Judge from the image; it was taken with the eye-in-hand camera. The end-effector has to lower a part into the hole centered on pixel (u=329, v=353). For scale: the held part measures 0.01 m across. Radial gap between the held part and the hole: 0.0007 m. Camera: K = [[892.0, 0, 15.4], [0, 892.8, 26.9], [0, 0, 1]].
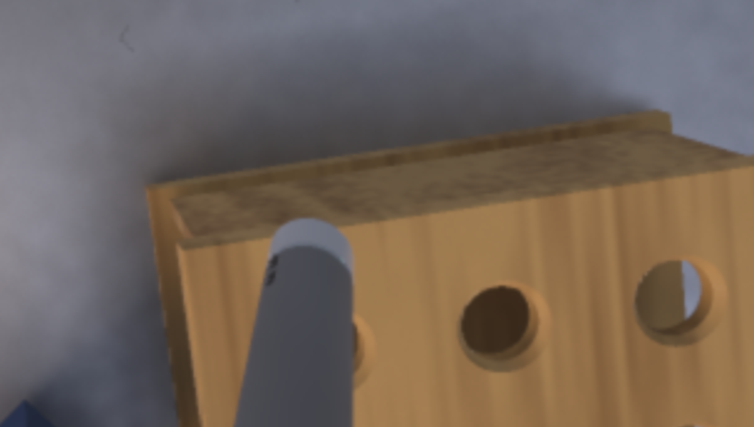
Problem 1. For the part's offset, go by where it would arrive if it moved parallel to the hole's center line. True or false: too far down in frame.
False
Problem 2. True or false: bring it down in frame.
True
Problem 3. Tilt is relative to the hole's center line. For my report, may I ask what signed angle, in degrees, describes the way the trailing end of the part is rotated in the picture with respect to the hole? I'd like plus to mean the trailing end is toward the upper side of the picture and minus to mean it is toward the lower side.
-6°
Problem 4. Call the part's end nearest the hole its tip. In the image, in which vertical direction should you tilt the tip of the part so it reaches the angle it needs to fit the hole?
Down
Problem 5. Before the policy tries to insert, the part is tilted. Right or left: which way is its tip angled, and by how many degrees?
Right, 21 degrees
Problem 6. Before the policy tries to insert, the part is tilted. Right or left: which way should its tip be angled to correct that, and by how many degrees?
Left, 21 degrees
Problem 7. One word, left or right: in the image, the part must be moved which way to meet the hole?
right
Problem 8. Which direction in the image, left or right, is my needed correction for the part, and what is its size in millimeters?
Right, 7.8 mm
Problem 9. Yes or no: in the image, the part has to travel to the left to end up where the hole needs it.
No
